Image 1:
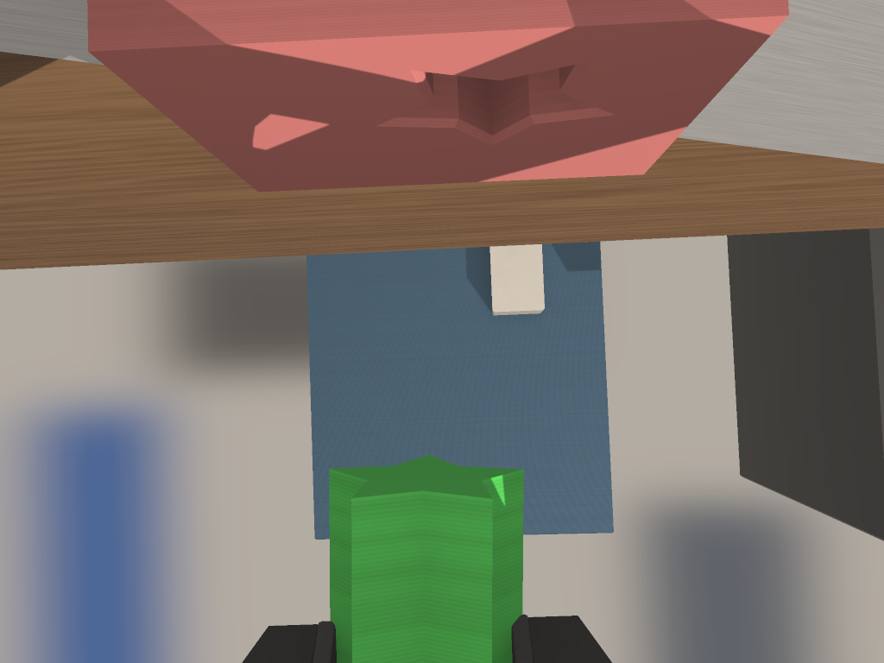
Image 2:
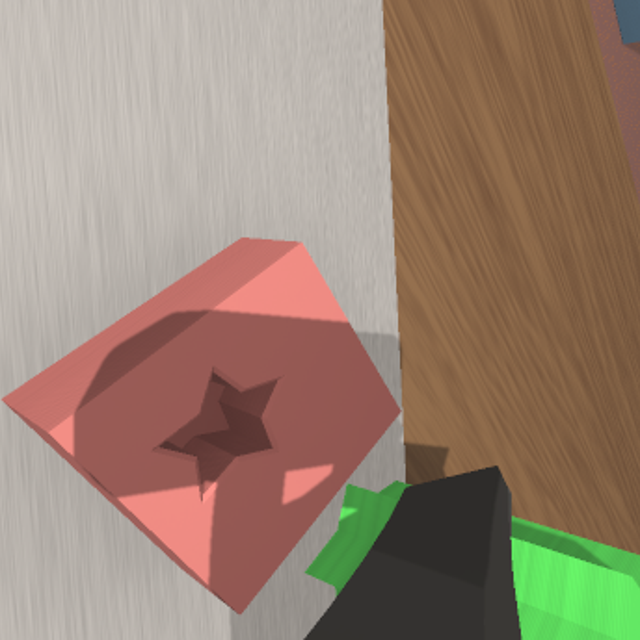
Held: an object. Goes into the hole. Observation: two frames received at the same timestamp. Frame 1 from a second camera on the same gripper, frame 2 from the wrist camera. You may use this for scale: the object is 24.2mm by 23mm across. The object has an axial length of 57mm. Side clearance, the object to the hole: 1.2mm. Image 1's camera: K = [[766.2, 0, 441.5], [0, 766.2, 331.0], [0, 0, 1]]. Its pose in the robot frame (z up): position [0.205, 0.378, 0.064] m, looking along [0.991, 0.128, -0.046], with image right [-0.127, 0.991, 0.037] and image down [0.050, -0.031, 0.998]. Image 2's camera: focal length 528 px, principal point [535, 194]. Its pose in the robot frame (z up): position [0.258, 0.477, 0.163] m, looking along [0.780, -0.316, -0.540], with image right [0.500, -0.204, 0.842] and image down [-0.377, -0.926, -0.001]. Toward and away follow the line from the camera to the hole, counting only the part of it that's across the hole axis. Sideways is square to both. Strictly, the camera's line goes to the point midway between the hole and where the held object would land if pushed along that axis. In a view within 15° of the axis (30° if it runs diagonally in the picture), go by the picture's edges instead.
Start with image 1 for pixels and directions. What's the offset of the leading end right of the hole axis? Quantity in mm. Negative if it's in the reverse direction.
-10.5
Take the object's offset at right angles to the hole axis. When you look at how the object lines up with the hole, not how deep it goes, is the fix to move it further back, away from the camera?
Yes
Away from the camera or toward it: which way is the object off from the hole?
toward
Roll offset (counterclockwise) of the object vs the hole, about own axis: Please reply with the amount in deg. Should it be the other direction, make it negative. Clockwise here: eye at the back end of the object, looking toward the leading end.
-1
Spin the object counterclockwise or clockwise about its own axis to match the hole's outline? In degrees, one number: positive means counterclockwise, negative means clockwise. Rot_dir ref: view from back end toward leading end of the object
1
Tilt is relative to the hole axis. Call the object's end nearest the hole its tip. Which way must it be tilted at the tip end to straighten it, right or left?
left
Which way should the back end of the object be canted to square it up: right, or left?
It should be canted right.
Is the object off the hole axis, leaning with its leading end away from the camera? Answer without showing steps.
No
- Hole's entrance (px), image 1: [496, 107]
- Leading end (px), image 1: [425, 476]
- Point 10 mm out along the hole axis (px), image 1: [499, 184]
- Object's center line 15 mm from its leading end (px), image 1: [425, 599]
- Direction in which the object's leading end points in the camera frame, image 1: [0.00, -1.00, -0.04]
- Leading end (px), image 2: [358, 538]
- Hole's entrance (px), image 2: [230, 428]
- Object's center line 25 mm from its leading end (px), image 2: [461, 579]
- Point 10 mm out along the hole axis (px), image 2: [252, 438]
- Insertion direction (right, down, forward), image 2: [-0.84, 0.00, 0.54]
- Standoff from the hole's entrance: 45.8 mm
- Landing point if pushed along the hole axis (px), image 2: [235, 473]
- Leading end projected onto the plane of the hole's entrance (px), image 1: [411, 97]
